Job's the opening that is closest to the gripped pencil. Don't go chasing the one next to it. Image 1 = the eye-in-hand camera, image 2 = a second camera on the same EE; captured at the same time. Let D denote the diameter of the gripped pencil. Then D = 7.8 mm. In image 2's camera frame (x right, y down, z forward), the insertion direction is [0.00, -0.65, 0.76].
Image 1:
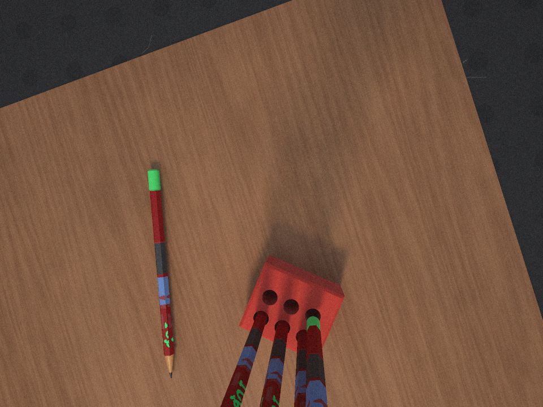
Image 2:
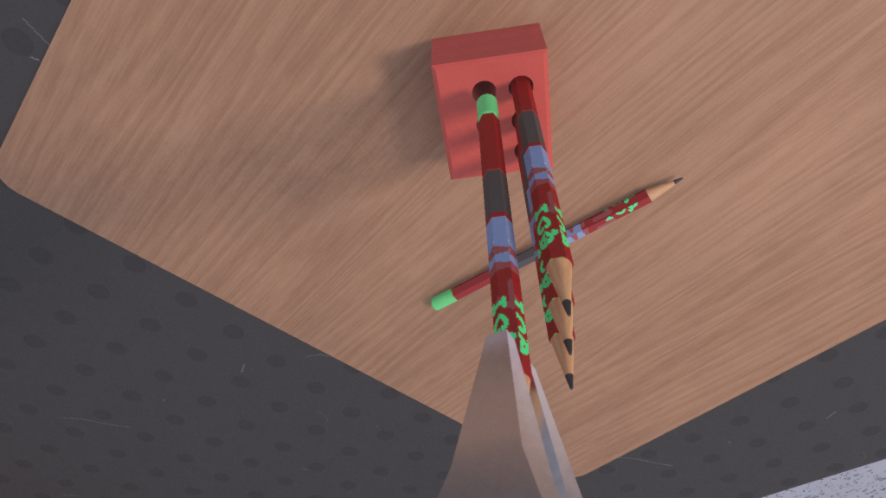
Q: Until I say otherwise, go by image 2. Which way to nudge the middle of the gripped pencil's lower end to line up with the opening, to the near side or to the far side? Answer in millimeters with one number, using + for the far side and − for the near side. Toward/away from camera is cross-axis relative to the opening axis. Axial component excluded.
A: 0
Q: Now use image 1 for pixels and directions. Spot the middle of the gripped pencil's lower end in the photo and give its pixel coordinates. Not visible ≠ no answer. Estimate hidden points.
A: (313, 322)
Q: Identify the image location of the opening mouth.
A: (312, 316)
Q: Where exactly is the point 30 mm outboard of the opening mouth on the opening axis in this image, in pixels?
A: (313, 334)
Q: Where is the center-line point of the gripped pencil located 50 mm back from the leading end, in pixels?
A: (314, 359)
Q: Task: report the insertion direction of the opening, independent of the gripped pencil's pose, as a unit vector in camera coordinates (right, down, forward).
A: [0.09, -0.03, 1.00]
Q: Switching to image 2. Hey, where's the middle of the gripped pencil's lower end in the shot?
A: (486, 102)
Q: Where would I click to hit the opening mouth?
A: (484, 92)
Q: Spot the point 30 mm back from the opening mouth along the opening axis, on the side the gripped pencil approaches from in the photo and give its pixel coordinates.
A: (488, 130)
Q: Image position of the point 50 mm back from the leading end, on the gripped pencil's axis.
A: (494, 175)
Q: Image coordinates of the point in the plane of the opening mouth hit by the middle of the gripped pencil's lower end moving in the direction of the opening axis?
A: (485, 91)
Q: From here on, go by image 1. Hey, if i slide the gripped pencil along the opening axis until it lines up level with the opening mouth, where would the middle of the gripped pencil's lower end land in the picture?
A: (312, 317)
